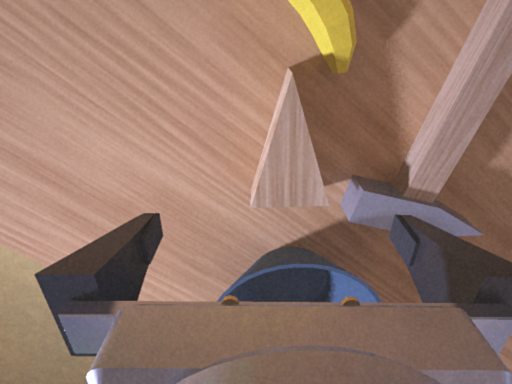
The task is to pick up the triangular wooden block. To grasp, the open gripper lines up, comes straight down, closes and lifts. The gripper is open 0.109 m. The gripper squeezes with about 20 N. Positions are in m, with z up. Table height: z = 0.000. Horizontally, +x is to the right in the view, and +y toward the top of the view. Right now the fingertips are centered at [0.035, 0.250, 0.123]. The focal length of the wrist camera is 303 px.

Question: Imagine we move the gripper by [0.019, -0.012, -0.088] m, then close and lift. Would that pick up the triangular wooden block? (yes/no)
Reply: no

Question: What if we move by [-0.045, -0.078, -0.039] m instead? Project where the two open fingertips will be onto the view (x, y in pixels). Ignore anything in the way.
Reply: [129, 283] and [283, 284]

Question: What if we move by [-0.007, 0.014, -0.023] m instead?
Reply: [156, 175] and [365, 177]
